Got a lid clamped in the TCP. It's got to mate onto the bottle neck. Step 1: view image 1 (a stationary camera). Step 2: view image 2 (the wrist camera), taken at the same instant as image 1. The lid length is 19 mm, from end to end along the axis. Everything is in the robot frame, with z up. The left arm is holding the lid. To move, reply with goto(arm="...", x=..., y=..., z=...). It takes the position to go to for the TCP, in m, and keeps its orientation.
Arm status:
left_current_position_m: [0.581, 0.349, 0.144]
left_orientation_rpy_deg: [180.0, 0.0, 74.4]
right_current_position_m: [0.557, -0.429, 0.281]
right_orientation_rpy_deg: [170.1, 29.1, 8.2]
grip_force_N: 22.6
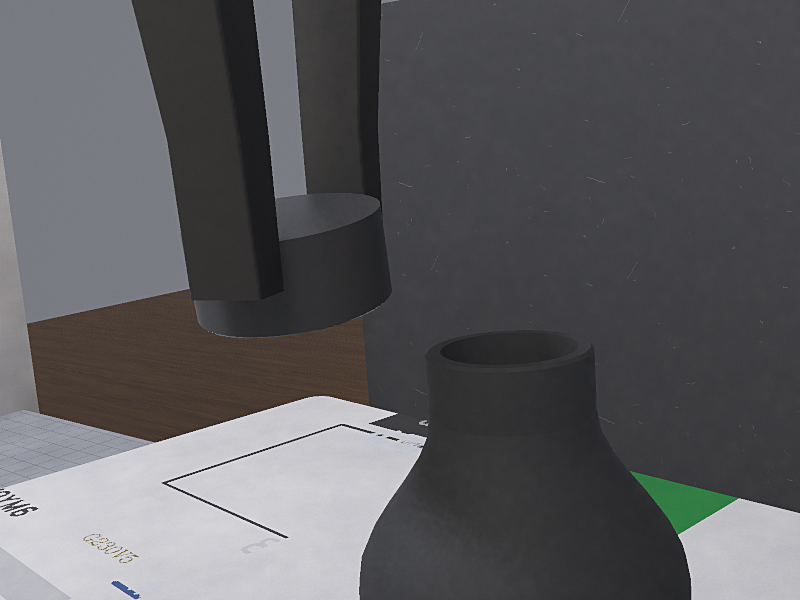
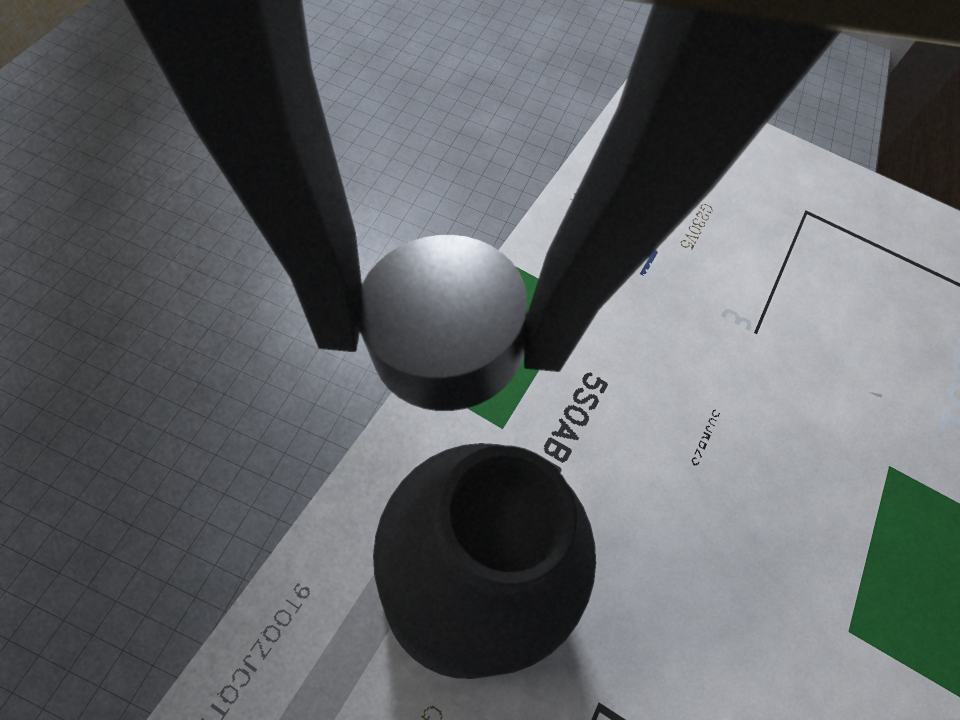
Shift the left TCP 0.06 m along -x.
goto(arm="left", x=0.521, y=0.349, z=0.144)
